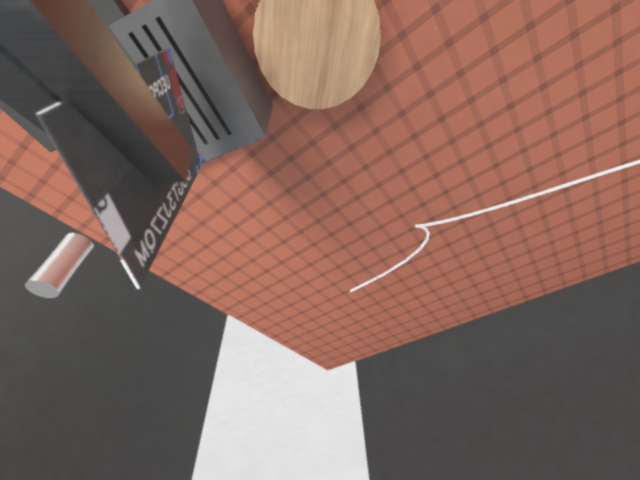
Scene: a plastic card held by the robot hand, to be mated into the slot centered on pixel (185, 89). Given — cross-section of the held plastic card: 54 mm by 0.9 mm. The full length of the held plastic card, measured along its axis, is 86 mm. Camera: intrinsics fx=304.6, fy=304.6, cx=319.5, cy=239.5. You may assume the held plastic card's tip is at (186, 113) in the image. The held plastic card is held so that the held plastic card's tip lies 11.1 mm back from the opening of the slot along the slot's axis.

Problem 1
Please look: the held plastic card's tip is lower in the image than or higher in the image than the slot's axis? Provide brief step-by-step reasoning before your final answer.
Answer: Tip at (186, 113), slot at (185, 89)
Gap along the axis ≈ 11.1 mm
Pushed straight in, it lands at (193, 105)
Its miss has a component of 16.9 px down in the image
Scale that way ≈ 2.2 px/mm
Offset = 16.9 / 2.2 = 7.7 mm
=> Lower

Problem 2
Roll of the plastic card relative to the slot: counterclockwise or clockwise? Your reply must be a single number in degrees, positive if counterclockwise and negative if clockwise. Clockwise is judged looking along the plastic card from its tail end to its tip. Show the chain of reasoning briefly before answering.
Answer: Across its tip, its midline runs from (169, 51) to (200, 163)
Matched to the slot, that would run from (148, 56) to (217, 160)
So it's rolled about 21° clockwise
=> -21

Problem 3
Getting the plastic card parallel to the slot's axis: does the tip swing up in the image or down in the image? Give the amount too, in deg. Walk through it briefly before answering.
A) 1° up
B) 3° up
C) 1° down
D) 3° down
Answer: Tip at (186, 113)
50 mm back along its center line: (148, 160)
If it were straight, that would be at (146, 167)
The difference has a component of 7.9 px up in the image
At about 2.76 px/mm, that's 7.9 / 2.76 = 2.9 mm
Its tail end leans asin(2.9 / 50) = 3° that way, so its tip points down in the image
=> B
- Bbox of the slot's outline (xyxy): [141, 23, 220, 140]
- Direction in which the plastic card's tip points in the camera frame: [-0.07, -0.64, 0.76]
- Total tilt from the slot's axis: 4°
